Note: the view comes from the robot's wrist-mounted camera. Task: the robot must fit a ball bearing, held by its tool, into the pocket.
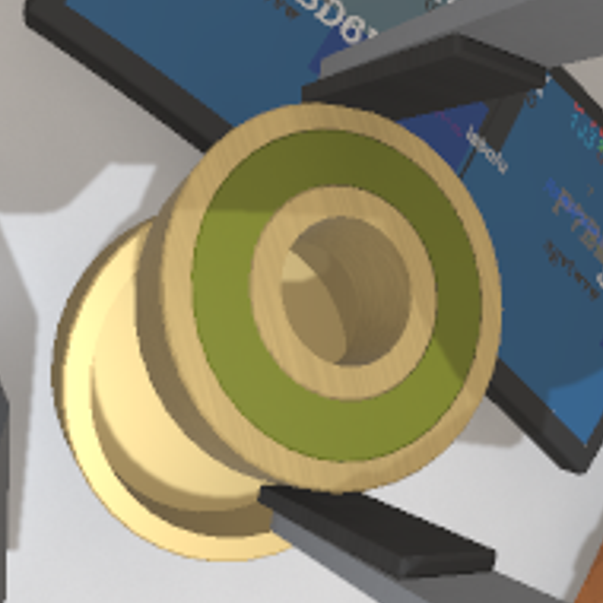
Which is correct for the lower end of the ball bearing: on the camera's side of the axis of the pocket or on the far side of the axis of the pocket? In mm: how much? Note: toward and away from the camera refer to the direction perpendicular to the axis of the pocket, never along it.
far side, 0.7 mm
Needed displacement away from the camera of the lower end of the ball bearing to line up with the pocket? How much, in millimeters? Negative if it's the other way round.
-0.7
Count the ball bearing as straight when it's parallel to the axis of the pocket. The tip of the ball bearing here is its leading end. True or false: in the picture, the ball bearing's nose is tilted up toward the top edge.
False
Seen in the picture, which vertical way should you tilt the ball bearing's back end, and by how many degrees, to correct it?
Down, 10°
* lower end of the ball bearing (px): (301, 307)
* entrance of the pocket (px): (246, 383)
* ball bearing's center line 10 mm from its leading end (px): (336, 295)
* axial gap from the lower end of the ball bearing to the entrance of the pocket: 11.4 mm
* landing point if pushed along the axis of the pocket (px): (269, 304)
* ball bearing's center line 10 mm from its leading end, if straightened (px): (334, 311)
